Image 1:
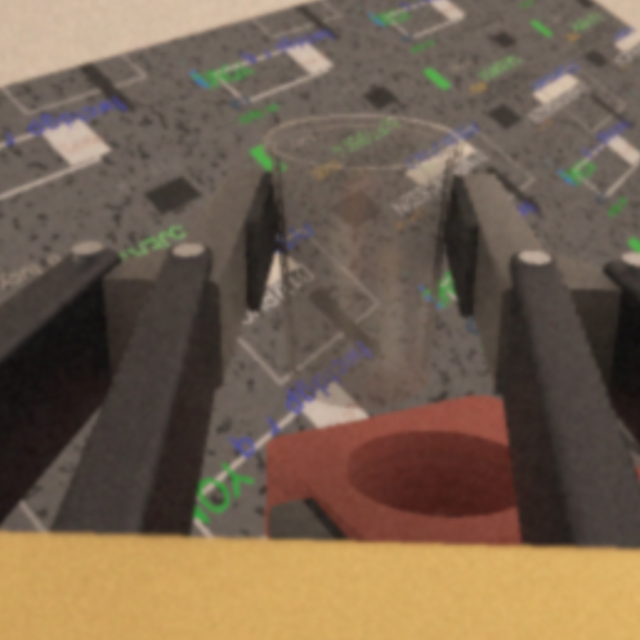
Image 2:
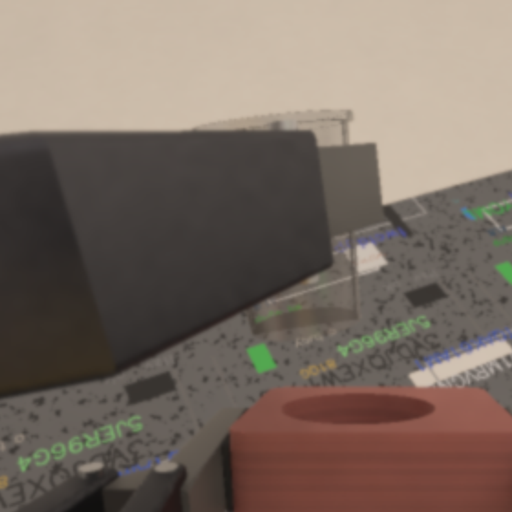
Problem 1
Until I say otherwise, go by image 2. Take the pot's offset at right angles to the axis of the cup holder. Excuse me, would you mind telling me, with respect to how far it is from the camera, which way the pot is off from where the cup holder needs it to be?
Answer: Too far from the camera
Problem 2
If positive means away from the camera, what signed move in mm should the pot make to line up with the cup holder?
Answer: -11.7 mm
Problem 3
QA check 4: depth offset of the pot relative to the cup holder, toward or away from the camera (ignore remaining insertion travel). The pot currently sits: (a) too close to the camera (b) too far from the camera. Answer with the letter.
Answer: b
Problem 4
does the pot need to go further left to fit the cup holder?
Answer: no
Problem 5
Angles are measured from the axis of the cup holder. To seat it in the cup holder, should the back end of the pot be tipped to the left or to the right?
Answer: right
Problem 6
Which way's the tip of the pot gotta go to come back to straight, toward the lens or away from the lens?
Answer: Toward
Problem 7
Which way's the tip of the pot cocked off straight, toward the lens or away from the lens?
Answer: Away
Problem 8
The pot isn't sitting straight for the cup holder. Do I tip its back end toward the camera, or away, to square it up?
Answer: Away
